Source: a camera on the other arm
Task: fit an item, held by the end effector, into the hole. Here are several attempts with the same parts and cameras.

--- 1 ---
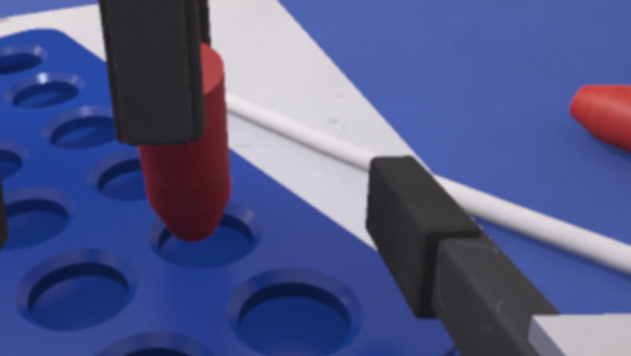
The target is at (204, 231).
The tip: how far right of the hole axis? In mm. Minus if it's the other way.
-2.2
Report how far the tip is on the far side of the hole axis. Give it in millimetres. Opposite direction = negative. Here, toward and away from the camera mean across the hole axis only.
0.0
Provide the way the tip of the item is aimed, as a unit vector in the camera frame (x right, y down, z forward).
[0.10, 0.65, 0.75]

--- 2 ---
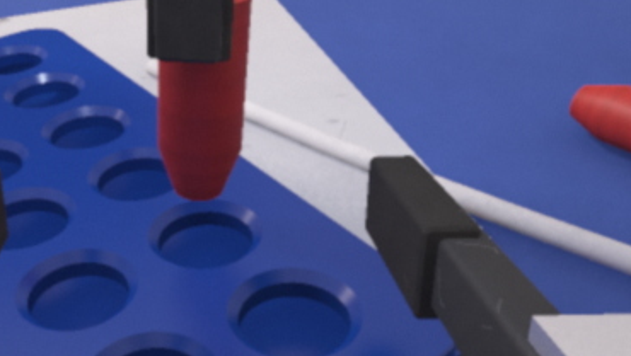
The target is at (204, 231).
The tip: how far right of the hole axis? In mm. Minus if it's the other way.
-0.5
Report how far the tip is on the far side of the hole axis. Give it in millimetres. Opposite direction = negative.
+2.1
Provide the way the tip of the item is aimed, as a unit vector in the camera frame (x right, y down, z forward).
[-0.01, 0.85, 0.53]

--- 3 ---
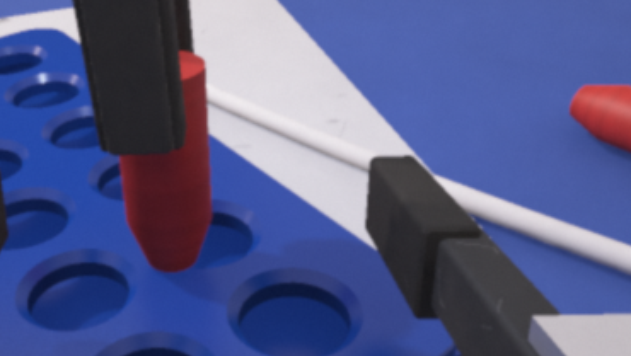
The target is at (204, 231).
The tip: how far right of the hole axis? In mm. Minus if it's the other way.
-6.8
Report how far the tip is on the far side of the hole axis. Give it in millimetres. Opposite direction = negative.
-8.0
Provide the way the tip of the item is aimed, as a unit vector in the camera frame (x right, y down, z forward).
[0.07, 0.86, 0.51]

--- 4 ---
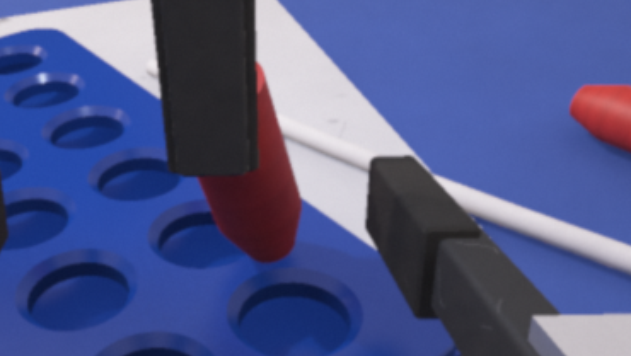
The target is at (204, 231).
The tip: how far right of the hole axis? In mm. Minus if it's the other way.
+12.8
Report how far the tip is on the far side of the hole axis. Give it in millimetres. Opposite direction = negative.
-6.7
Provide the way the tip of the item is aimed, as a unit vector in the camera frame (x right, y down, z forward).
[0.32, 0.66, 0.67]

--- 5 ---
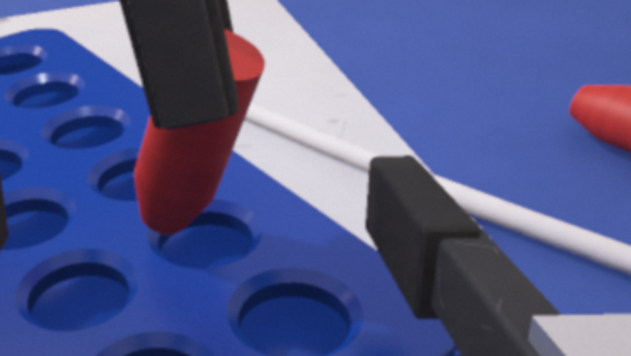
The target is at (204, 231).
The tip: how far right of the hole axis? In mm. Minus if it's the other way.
-7.9
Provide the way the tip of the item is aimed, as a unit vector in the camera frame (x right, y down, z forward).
[-0.24, 0.71, 0.66]

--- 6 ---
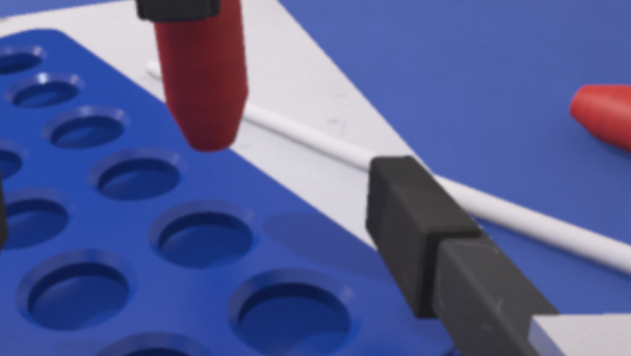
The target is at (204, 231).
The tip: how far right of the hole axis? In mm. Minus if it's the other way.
+2.8
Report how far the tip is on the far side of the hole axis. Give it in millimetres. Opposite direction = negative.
+7.5
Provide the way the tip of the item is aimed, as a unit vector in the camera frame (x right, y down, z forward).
[0.14, 0.82, 0.56]

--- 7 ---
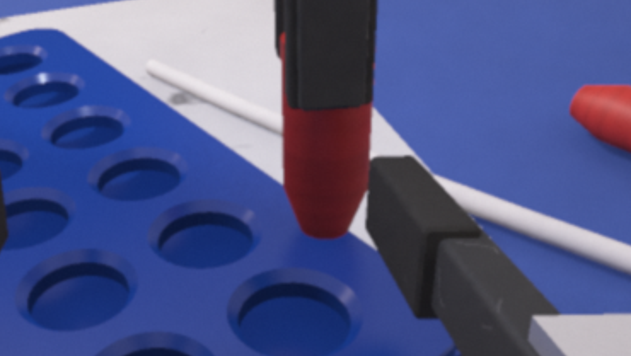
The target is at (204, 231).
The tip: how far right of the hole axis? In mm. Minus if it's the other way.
+23.8
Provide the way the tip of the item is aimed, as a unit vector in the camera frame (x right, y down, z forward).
[0.09, 0.86, 0.51]

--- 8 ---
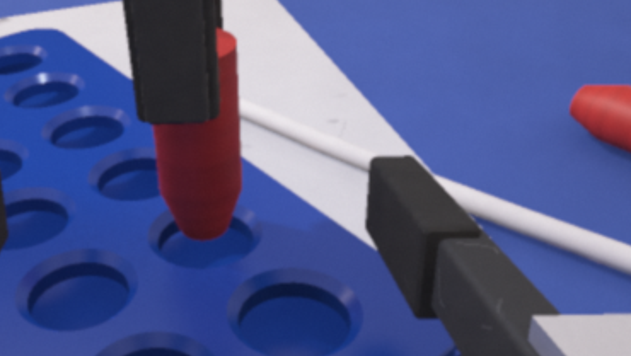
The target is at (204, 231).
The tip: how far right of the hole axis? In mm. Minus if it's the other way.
0.0
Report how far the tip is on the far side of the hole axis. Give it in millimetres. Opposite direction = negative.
0.0
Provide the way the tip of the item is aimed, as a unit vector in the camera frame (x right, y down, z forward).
[0.09, 0.82, 0.57]
